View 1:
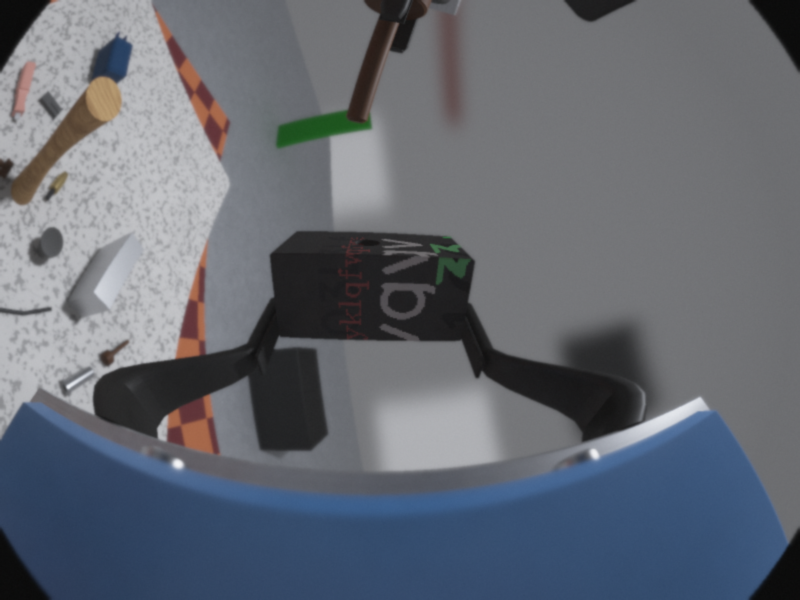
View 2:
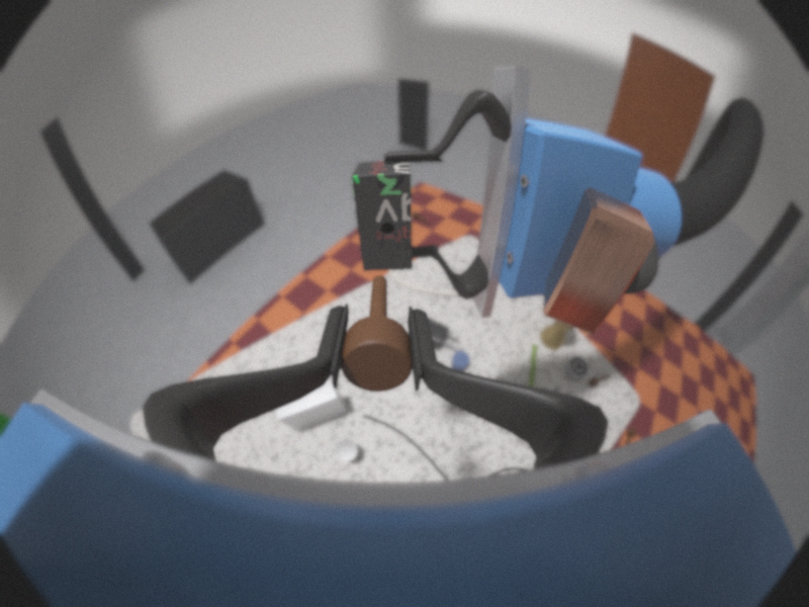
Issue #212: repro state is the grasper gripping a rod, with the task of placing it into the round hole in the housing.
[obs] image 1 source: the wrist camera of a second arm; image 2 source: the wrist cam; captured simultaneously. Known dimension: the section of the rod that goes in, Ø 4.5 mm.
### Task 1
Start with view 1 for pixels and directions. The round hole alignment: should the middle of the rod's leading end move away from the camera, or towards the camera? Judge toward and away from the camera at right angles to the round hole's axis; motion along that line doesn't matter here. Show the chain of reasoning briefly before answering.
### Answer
View 1: tip at [355, 121], round hole at [367, 242]
View 2: tip at [379, 280], round hole at [387, 229]
Let g be the gap along the axis, d the offset away from view 1's camera, and s the offset to the right in view 1
s ≈ -3.6 mm
In view 1 it looks 25.2 mm out along the axis: 0.97 g + 0.25 d + 0.01 s = 25.2
In view 2 it looks -1.1 mm across the axis (right is positive): -0.98 d - 0.18 s = -1.1
Solving: g = 25.6 mm, d = 1.8 mm
=> Towards
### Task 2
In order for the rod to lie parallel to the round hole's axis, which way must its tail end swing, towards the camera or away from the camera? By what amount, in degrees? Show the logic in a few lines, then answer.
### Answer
If it were straight, the rod would be seen about 100° from end-on
It's seen about 96° from end-on
Its tail end leans 100 - 96 = 4° towards the camera, so its tip points away from the camera
=> 4 degrees away
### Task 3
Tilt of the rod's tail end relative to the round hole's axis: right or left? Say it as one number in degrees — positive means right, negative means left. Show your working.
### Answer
Tip at [355, 121]
20 mm back along its center line: [382, 37]
If it were straight, that would be at [363, 37]
The difference has a component of 19.3 px right
At about 4.89 px/mm, that's 19.3 / 4.89 = 3.9 mm
Its tail end leans asin(3.9 / 20) = 11° that way, so its tip points left
=> 11
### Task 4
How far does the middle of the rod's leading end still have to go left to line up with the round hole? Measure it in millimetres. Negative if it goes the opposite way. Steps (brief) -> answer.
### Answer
Tip at [355, 121], round hole at [367, 242]
Gap along the axis ≈ 25.6 mm
Pushed straight in, it lands at [350, 240]
Its miss has a component of 16.9 px left
Scale that way ≈ 4.65 px/mm
Offset = 16.9 / 4.65 = 3.6 mm
=> -3.6
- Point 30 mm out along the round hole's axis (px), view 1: [375, 100]
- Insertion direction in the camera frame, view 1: [-0.07, 0.90, 0.43]
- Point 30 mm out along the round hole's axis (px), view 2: [383, 279]
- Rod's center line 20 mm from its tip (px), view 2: [378, 318]
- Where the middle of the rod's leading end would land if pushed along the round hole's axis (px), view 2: [383, 238]
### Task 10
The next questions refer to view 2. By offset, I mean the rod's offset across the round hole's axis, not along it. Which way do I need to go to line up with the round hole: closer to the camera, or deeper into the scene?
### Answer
Closer to the camera.
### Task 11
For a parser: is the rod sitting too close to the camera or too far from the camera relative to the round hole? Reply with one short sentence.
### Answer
It is too far from the camera.
